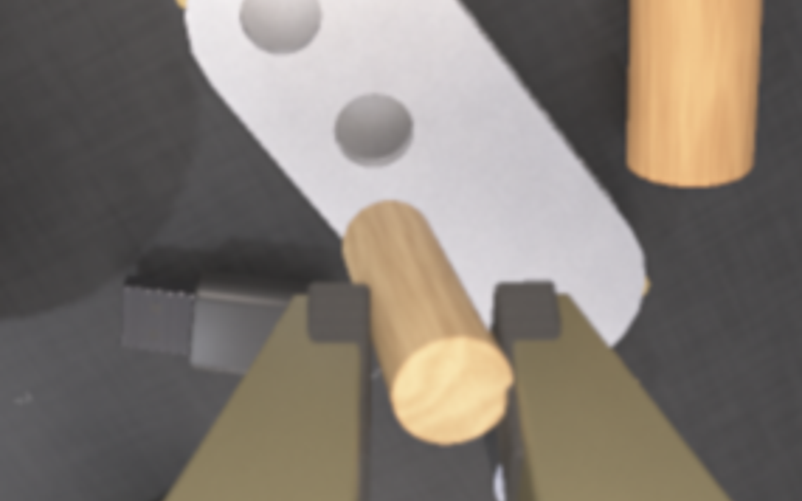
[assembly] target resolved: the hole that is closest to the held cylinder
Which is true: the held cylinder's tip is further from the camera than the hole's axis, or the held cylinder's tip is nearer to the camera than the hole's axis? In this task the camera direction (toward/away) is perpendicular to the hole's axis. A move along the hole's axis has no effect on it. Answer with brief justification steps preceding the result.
Tip at (388, 242), hole at (374, 131)
Gap along the axis ≈ 33.2 mm
Pushed straight in, it lands at (373, 145)
Its miss has a component of 13.7 px further from the camera
Scale that way ≈ 6.15 px/mm
Offset = 13.7 / 6.15 = 2.2 mm
Answer: Further

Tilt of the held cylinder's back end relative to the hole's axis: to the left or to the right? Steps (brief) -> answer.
Tip at (388, 242)
30 mm back along its center line: (433, 345)
If it were straight, that would be at (407, 371)
The difference has a component of 29.1 px to the right
At about 9.99 px/mm, that's 29.1 / 9.99 = 2.9 mm
Its back end leans asin(2.9 / 30) = 6° that way, so its tip points to the left
Answer: Right
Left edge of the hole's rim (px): (334, 136)
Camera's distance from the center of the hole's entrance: 17.6 cm
